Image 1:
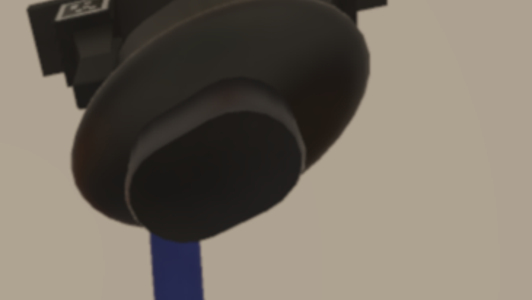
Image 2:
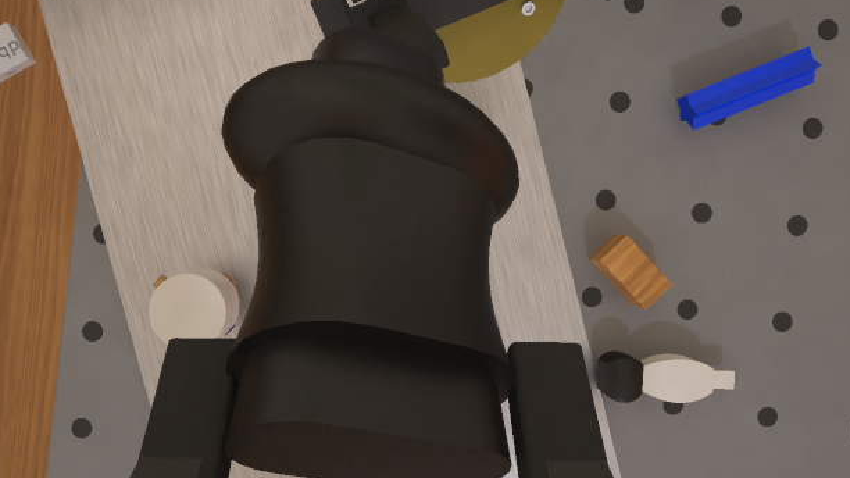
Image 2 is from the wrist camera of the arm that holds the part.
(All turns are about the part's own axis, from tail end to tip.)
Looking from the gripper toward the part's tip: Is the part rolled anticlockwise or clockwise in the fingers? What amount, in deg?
23° clockwise
